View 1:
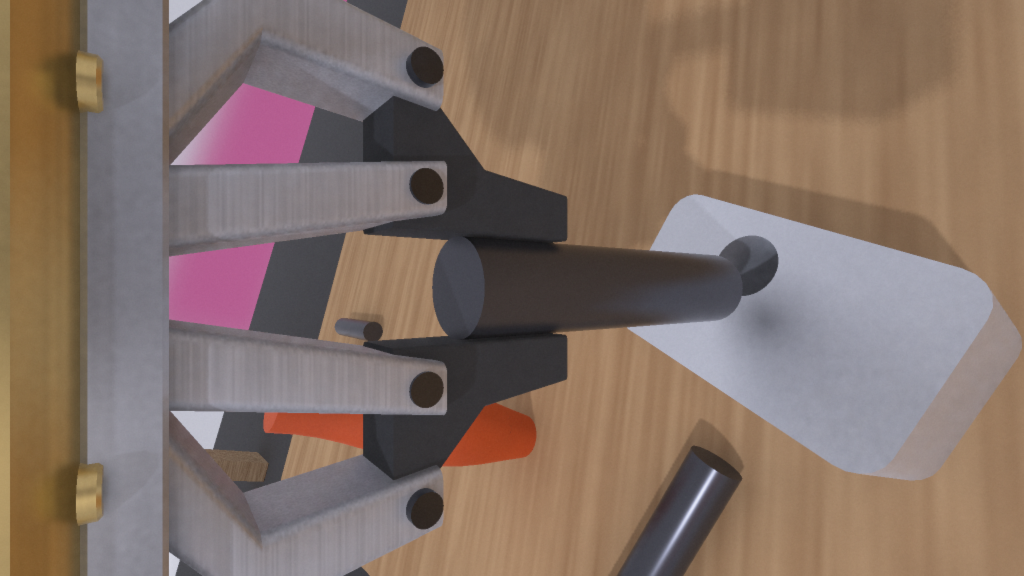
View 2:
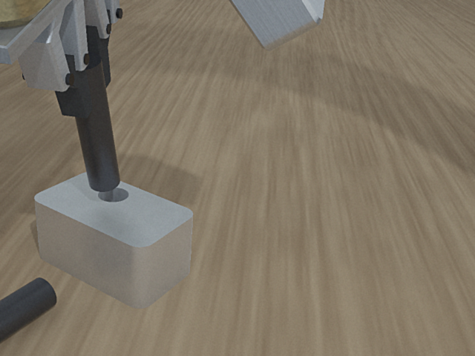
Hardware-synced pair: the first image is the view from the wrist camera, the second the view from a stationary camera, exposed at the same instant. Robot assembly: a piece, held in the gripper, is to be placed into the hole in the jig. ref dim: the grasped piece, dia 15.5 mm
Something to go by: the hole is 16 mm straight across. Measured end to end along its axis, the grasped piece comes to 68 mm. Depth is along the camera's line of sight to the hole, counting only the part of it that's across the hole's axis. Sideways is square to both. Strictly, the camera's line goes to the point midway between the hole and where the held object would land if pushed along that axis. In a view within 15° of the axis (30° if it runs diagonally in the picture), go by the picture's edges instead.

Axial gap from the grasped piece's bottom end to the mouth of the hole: 0.0123 m
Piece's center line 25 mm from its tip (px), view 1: (642, 288)
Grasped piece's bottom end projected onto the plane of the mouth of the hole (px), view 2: (105, 202)
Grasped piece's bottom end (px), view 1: (710, 288)
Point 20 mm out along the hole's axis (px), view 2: (112, 160)

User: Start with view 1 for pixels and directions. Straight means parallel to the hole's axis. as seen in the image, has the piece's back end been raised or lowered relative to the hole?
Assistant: it's been lowered.

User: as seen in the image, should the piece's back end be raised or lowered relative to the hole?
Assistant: it should be raised.

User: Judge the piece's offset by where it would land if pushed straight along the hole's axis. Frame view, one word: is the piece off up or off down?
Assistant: down

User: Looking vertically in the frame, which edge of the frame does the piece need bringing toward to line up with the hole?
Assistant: The top edge
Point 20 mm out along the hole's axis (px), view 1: (702, 239)
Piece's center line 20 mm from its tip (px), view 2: (98, 150)
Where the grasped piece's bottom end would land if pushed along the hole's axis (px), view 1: (736, 301)
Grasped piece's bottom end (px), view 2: (104, 181)
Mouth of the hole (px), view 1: (745, 265)
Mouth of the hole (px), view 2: (113, 194)

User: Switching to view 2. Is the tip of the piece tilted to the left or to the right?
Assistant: The tip is tilted to the right.
